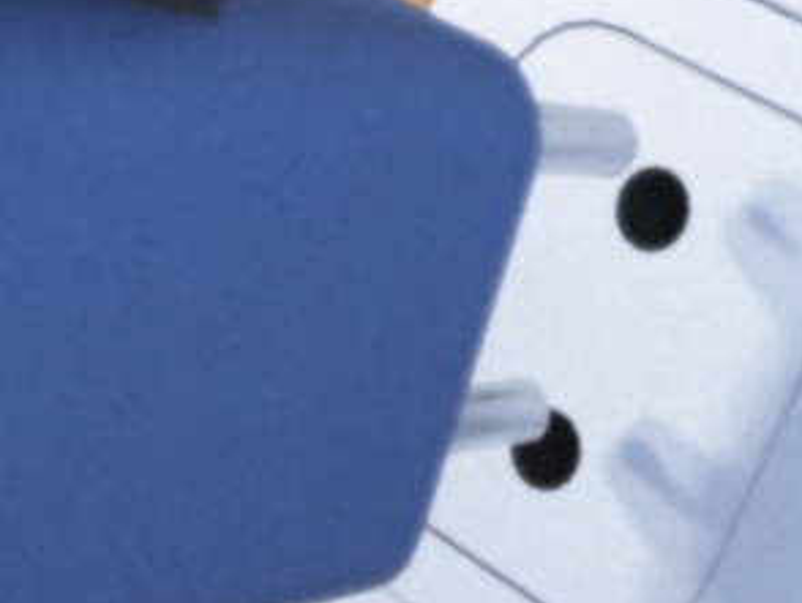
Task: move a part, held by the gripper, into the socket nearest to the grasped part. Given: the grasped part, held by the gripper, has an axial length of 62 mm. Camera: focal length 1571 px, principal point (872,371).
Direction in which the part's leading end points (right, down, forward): [0.46, -0.07, 0.89]
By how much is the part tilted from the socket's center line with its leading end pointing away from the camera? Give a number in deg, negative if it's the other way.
-4.1
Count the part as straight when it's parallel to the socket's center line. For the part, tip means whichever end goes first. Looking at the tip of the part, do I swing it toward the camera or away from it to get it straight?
Away
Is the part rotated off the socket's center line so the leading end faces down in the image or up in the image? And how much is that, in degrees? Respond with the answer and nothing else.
Up, 5.2°
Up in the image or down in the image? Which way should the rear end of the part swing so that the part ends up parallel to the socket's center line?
Up
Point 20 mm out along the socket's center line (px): (411,319)
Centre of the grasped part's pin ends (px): (570,279)
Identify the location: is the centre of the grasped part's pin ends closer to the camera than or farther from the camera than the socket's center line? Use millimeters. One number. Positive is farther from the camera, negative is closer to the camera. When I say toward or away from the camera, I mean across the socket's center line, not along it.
-2.3
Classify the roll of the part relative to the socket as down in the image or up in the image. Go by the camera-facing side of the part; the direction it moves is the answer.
Up
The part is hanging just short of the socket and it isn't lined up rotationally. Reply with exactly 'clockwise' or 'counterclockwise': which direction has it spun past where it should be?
counterclockwise
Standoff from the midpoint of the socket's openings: 7.3 mm
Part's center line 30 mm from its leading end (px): (183,293)
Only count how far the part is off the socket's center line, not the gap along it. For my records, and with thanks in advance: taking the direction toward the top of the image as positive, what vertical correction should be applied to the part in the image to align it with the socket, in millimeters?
-3.3 mm
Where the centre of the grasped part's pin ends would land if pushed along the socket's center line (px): (629,286)
